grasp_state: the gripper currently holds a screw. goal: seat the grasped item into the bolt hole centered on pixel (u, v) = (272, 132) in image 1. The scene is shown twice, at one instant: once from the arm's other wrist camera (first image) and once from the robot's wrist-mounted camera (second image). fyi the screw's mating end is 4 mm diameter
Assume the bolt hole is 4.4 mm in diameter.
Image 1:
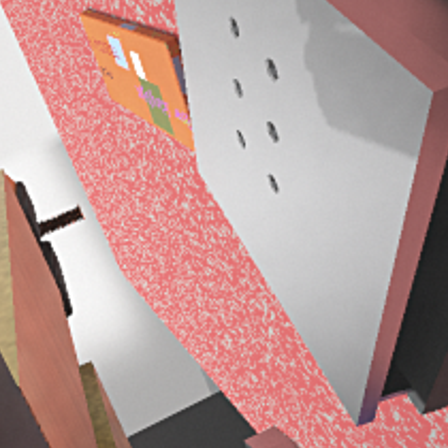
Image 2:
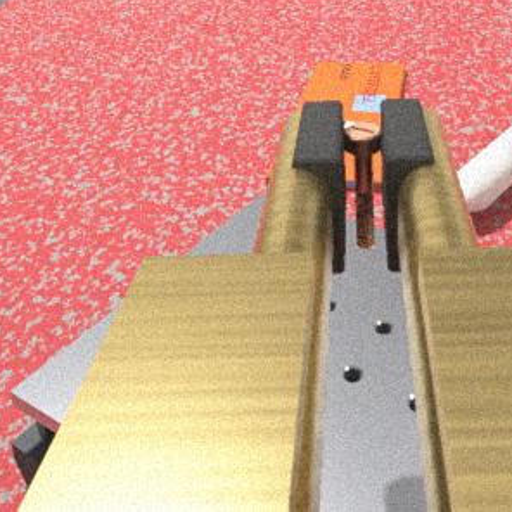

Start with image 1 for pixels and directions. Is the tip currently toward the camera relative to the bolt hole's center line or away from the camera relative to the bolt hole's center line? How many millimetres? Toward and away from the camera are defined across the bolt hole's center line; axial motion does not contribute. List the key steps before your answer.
Image 1: tip at (81, 211), bolt hole at (272, 132)
Image 2: tip at (365, 243), bolt hole at (352, 374)
Let g be the gap along the axis, d the offset away from image 1's camera, and s the offset downward in image 1
s ≈ 1.5 mm
In image 1 it looks 41.0 mm out along the axis: 0.95 g + 0.31 d = 41.0
In image 2 it looks 24.3 mm out along the axis: 0.69 g + 0.68 d - 0.24 s = 24.3
Solving: g = 46.8 mm, d = -11.3 mm
Answer: Toward, 11.3 mm
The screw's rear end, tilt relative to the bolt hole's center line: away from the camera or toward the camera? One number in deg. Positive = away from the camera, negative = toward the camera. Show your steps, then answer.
If it were straight, the screw would be seen about 89° from end-on
It's seen about 90° from end-on
Its rear end leans 90 - 89 = 1° away from the camera, so its tip points toward the camera
Answer: 1
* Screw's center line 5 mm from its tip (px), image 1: (60, 220)
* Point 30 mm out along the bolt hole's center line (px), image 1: (146, 180)
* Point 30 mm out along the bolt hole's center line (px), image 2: (353, 274)
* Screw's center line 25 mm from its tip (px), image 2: (362, 136)
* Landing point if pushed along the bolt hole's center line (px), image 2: (362, 413)
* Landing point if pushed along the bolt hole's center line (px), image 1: (292, 131)
